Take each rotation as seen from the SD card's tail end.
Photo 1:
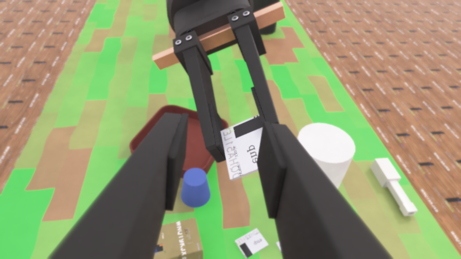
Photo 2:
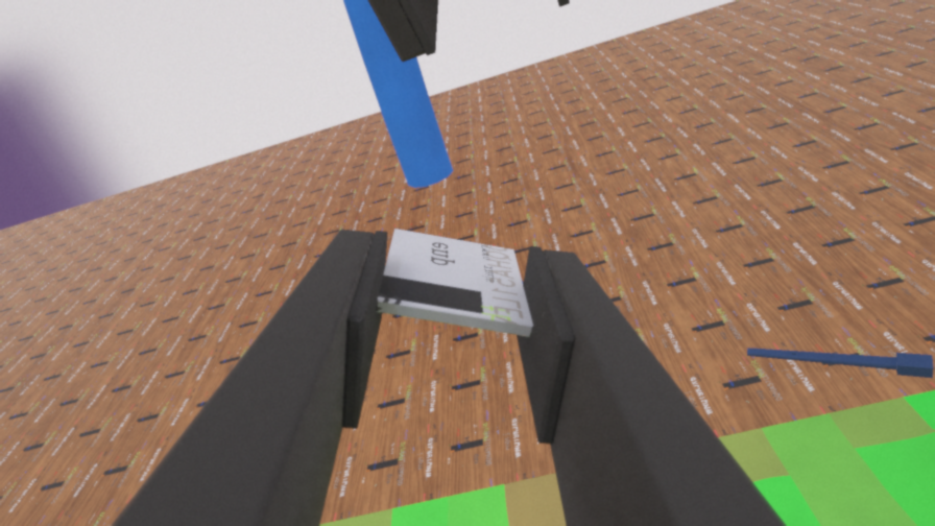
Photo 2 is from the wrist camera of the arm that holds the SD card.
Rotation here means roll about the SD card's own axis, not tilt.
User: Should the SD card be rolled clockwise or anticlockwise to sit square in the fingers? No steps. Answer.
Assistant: anticlockwise
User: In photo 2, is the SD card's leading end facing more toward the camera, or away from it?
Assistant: away
